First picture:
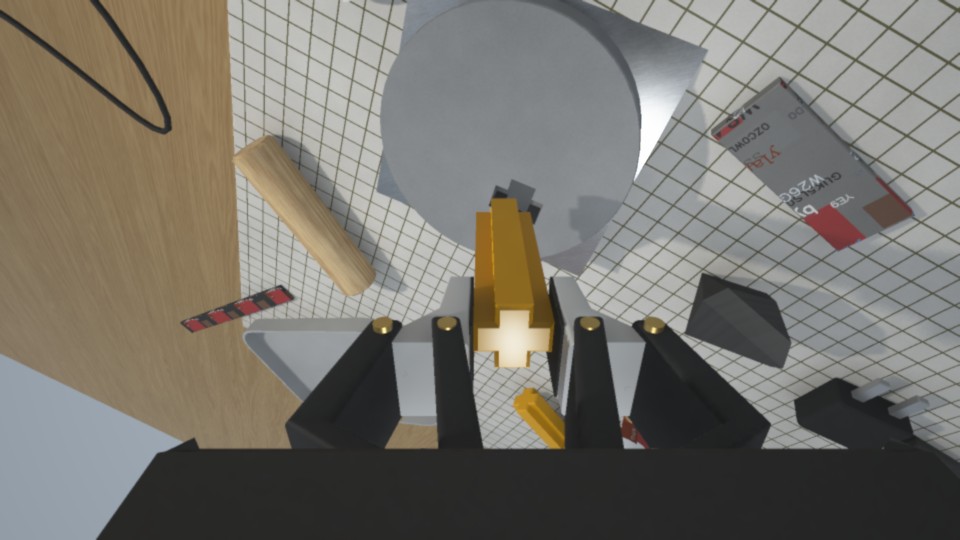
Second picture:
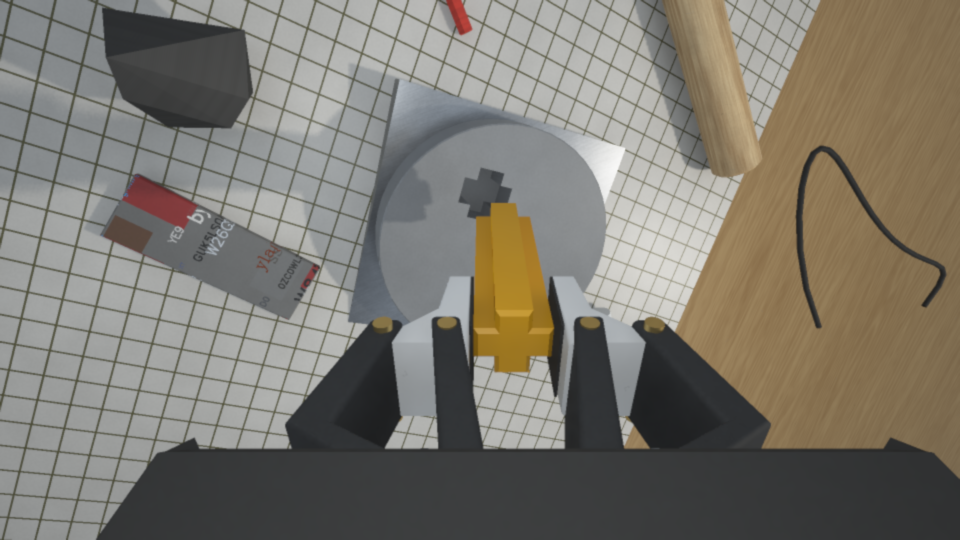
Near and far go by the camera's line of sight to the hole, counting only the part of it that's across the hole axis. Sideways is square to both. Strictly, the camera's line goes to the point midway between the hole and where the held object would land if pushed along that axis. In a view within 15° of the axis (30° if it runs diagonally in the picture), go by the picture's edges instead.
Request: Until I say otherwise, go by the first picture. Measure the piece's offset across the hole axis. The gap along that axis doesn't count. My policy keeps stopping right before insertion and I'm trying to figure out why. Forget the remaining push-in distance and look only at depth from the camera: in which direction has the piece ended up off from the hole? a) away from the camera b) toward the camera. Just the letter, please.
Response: b
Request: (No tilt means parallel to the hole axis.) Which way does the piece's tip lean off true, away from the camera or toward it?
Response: Away
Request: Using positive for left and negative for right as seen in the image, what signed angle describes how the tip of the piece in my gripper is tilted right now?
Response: 12.5°
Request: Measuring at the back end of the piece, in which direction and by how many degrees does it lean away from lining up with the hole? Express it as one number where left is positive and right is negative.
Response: -12.5°
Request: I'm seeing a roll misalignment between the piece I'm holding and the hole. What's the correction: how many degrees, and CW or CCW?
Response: 17.6° CW
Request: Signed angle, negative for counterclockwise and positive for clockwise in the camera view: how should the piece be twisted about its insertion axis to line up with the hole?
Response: 17.6°
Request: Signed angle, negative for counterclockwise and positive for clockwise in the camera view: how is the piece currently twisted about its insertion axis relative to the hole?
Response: -17.6°
